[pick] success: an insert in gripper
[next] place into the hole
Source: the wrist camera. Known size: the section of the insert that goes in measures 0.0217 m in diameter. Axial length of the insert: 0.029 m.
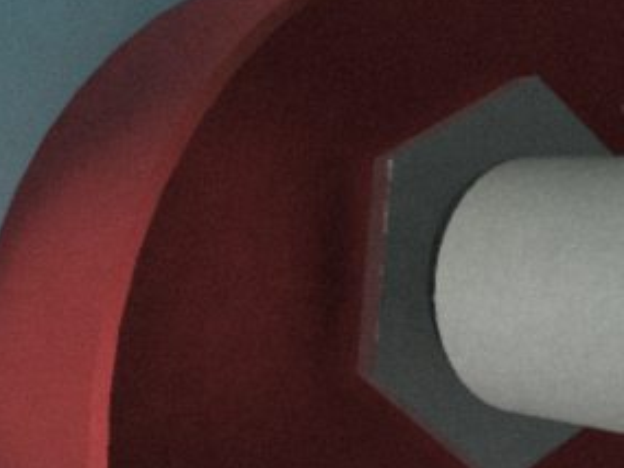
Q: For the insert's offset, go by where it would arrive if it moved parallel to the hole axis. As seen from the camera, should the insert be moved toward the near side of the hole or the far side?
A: far
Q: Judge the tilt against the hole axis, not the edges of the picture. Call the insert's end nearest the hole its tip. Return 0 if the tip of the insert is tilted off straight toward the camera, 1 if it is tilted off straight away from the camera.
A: 0
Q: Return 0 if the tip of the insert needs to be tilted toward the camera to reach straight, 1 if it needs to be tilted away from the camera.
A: 1
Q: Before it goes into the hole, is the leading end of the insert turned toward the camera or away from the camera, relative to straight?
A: toward
